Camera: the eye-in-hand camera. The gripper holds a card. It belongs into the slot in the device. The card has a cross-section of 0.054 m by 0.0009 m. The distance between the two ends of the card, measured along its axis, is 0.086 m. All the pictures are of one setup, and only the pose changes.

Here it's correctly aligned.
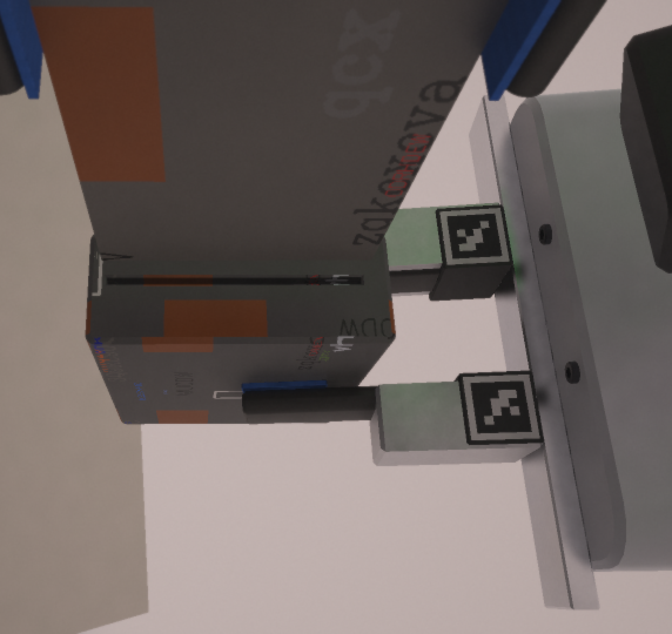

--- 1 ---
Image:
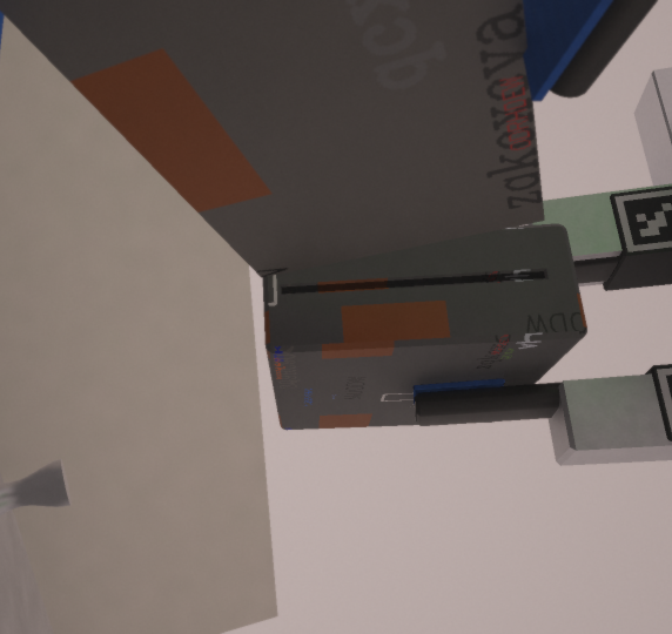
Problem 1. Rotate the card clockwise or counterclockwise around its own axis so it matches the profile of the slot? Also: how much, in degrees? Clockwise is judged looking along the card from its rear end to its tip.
0°
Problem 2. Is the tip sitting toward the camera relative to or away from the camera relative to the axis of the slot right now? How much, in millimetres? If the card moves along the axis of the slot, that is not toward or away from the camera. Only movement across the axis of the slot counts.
Toward, 2 mm
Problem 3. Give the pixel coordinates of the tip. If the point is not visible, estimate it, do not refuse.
[392, 249]

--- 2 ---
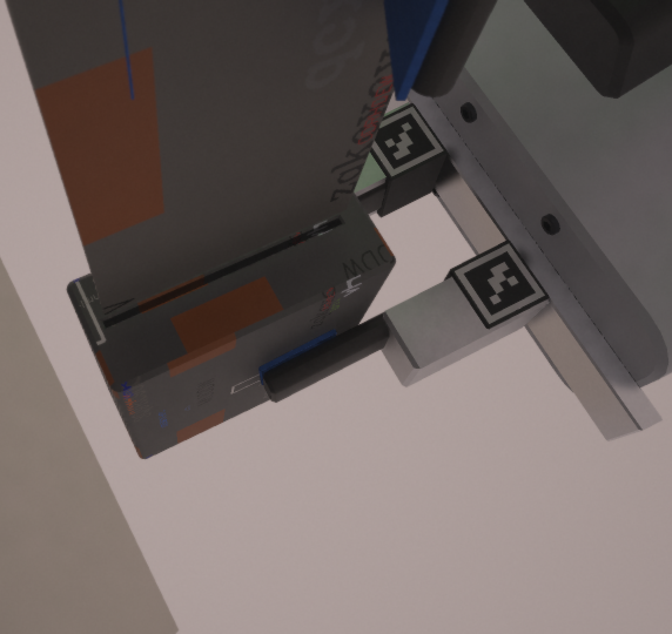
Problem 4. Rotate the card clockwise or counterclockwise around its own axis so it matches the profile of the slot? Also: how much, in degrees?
0°
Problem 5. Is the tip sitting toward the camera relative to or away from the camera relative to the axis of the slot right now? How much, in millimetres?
0 mm
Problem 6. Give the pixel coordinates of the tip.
[228, 259]

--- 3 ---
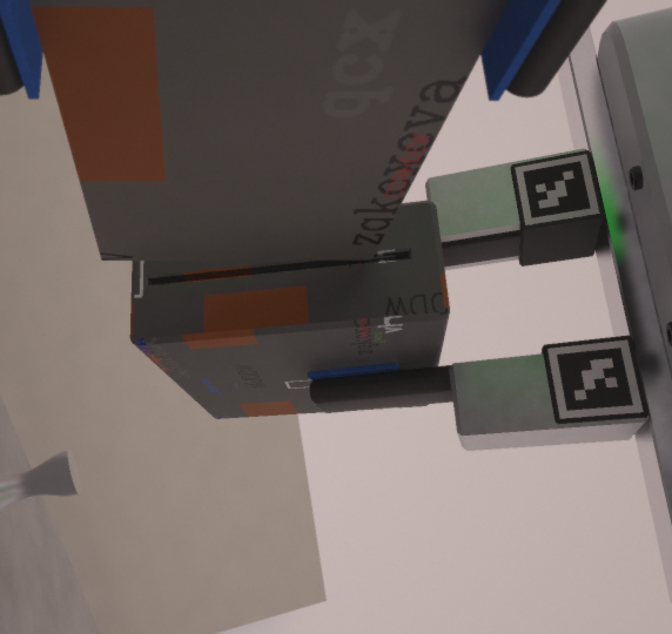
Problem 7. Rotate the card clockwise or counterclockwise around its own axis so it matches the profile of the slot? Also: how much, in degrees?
0°
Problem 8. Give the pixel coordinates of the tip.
[237, 258]
